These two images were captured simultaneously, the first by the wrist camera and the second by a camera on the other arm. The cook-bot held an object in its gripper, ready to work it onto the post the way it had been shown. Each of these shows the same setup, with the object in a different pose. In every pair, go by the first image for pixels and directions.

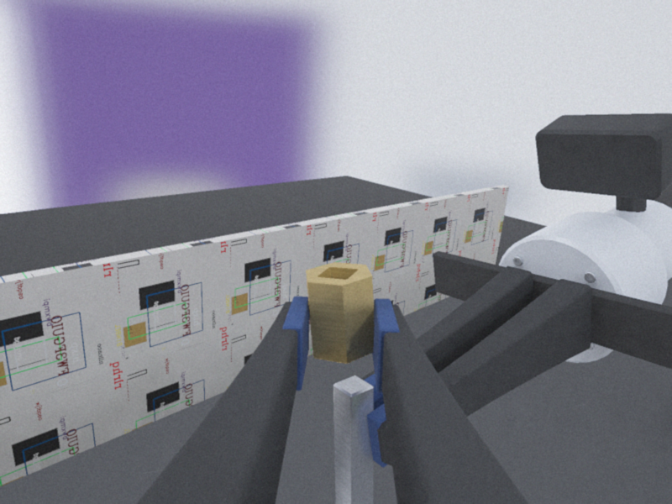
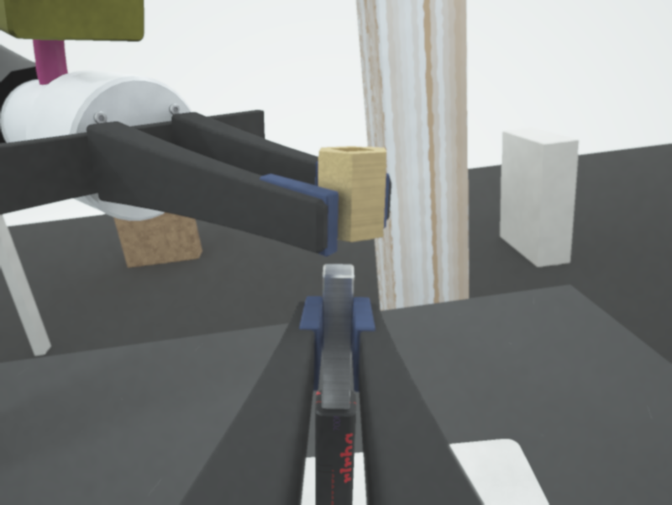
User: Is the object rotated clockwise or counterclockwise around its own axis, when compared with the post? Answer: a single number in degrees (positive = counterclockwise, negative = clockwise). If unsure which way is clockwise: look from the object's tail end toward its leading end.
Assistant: 29
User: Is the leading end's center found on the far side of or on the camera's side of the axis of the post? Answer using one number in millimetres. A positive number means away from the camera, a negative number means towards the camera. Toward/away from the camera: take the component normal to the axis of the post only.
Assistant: 1.9
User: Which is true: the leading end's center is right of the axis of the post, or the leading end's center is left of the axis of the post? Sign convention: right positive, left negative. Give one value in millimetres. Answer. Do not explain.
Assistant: -3.2
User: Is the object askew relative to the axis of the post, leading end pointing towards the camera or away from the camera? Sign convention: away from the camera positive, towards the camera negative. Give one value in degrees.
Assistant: 2
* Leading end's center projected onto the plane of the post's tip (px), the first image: (343, 381)
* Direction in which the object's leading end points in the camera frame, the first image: [0.06, 0.96, 0.27]

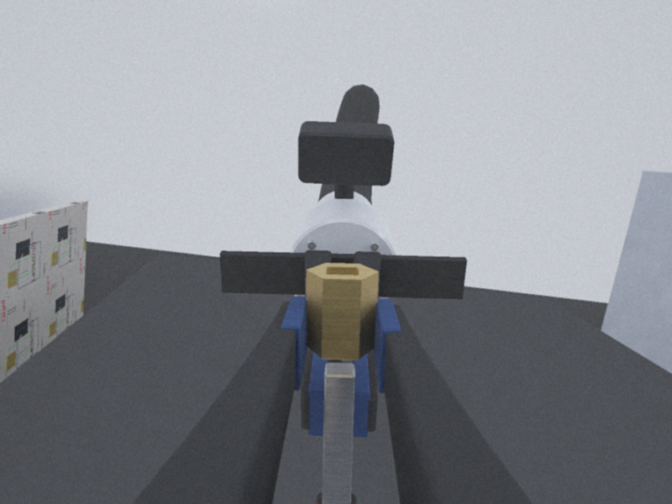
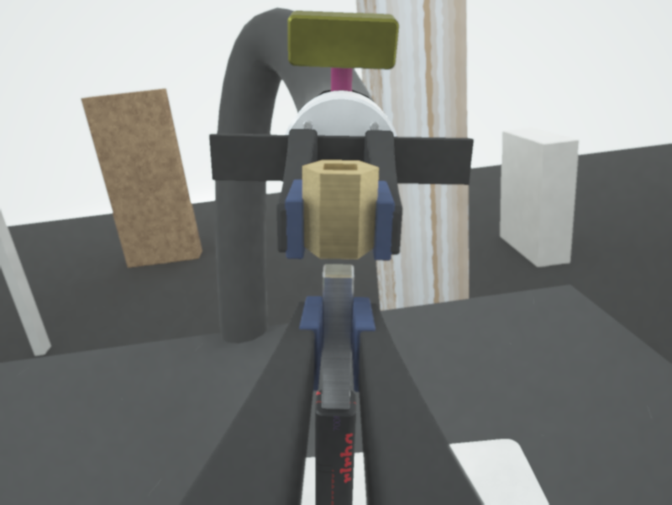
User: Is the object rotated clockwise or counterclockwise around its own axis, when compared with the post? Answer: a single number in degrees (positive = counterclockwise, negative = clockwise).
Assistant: 0
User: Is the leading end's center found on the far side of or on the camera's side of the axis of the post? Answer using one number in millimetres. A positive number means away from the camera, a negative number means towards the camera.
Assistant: 0.0
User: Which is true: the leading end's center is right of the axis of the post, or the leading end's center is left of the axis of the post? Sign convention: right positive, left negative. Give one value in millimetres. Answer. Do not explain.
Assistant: 0.0
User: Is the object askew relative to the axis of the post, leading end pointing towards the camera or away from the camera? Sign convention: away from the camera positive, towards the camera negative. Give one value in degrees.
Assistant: 0
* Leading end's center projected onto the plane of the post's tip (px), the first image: (339, 368)
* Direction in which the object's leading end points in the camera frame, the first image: [-0.02, 0.98, 0.20]

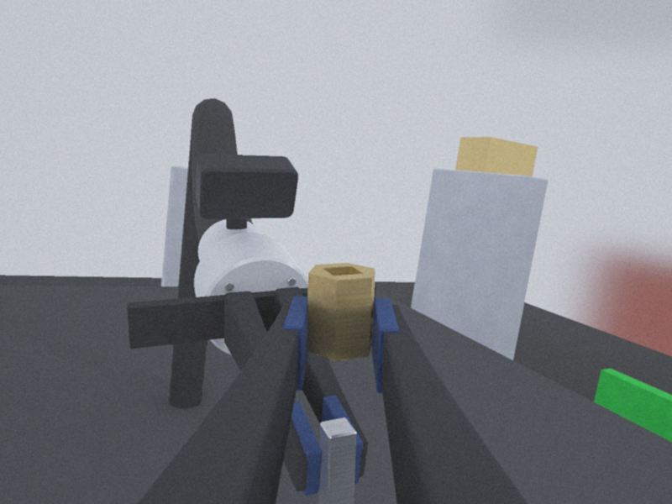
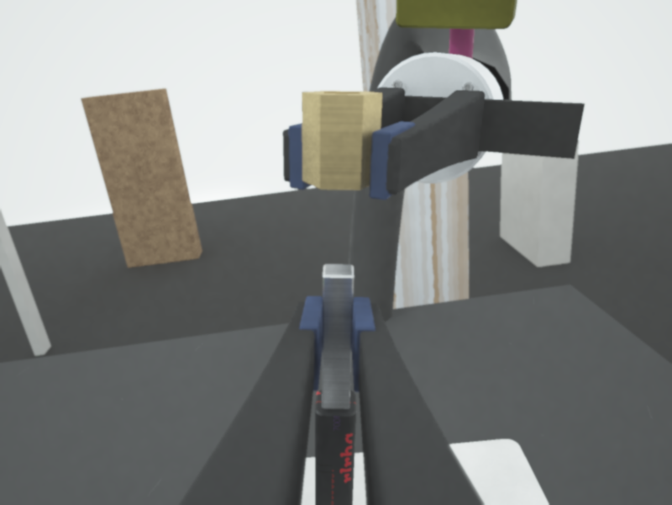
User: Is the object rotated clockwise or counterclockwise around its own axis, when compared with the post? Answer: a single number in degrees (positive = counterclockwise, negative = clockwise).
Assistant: 0
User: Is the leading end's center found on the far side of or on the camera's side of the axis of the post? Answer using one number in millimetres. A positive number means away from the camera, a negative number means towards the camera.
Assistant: -0.1
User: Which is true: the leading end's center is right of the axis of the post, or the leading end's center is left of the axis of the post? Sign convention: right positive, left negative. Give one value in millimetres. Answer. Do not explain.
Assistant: 0.0
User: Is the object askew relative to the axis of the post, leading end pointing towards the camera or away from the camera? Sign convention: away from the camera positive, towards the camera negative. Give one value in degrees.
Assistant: 0
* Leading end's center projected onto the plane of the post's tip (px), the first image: (338, 426)
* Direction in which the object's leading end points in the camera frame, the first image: [-0.03, 0.98, 0.20]

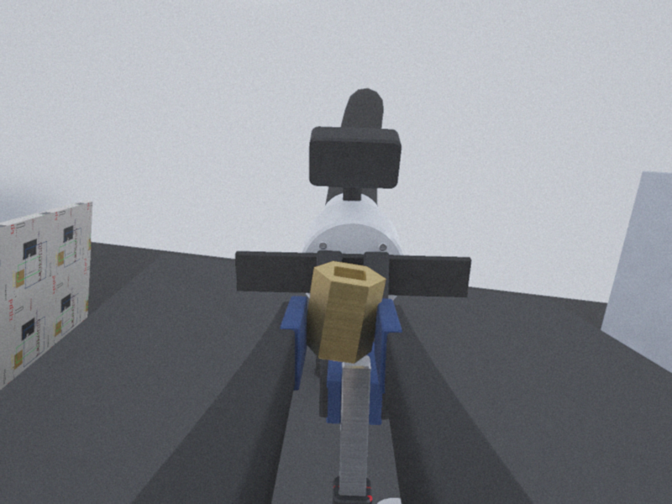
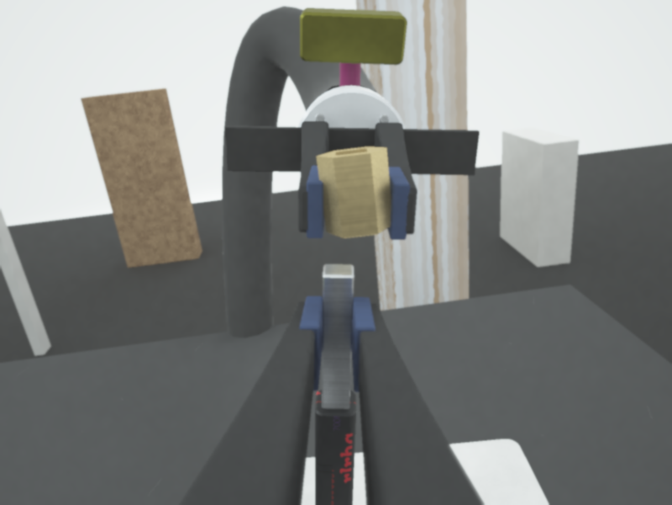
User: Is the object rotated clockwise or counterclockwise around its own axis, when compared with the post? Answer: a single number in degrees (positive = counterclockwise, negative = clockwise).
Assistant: 0
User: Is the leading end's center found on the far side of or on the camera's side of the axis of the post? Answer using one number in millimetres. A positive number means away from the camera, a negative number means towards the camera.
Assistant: -11.6
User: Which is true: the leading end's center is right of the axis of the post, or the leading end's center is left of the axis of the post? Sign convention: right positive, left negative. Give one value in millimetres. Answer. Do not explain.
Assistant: -6.5
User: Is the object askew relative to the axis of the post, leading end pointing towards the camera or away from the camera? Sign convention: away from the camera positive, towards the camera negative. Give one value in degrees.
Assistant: 4
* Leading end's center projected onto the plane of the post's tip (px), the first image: (336, 375)
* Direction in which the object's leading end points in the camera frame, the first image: [-0.16, 0.95, 0.26]

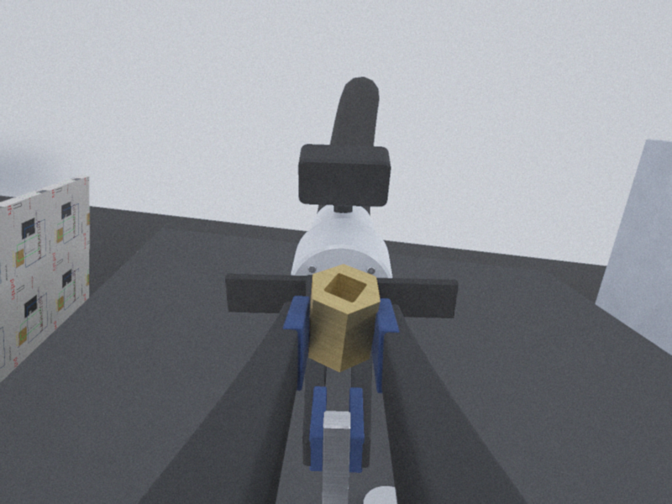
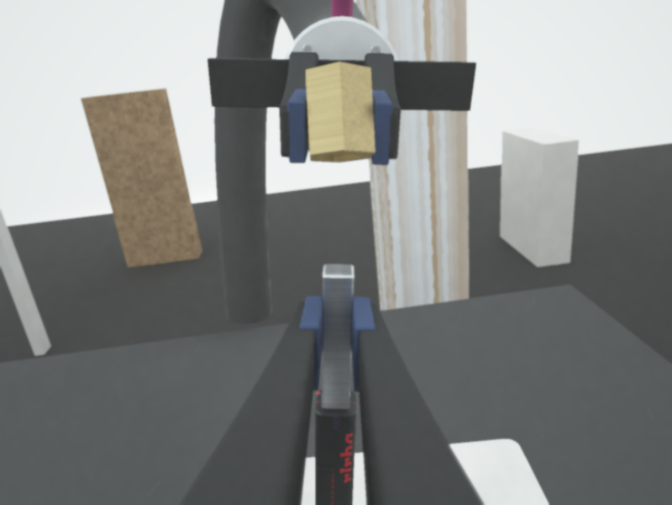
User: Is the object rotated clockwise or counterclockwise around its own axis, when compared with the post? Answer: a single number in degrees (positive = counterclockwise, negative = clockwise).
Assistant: -25
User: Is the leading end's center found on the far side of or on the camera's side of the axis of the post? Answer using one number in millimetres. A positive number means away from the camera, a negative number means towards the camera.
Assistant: -8.5
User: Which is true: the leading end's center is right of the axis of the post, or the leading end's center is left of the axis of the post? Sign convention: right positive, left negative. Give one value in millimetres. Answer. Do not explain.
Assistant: -0.2
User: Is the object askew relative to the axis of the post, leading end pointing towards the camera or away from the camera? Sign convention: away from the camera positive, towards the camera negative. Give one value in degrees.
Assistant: 20
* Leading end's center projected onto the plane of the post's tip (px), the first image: (336, 433)
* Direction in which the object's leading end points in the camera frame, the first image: [-0.08, 0.80, 0.59]

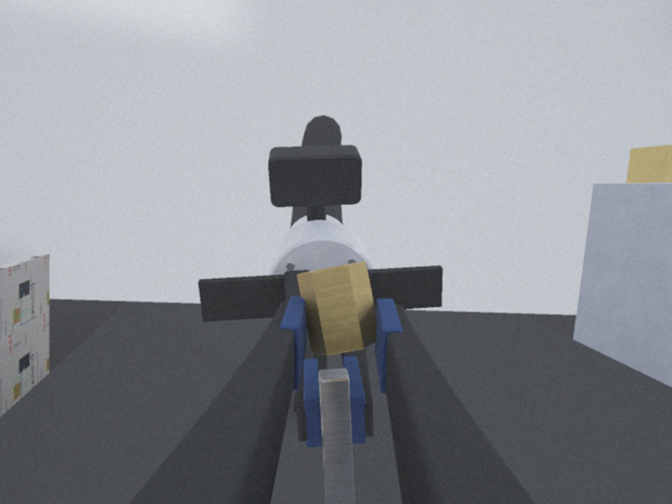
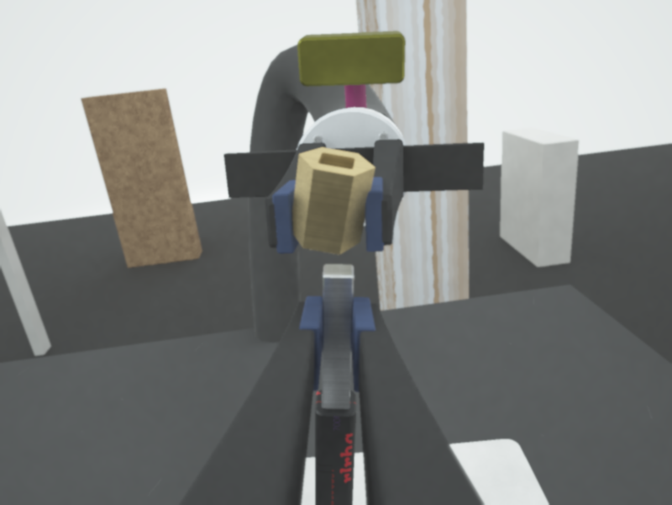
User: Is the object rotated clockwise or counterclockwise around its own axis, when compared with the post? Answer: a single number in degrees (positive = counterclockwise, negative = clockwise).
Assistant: -4
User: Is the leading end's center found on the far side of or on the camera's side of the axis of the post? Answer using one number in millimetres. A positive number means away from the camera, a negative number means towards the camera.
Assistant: -2.3
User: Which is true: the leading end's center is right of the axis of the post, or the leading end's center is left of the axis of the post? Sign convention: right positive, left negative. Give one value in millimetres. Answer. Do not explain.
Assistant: 4.4
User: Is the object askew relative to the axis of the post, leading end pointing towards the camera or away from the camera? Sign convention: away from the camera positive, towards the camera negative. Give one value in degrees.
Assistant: -8
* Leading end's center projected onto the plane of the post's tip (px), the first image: (347, 376)
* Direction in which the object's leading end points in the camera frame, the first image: [0.19, 0.98, -0.02]
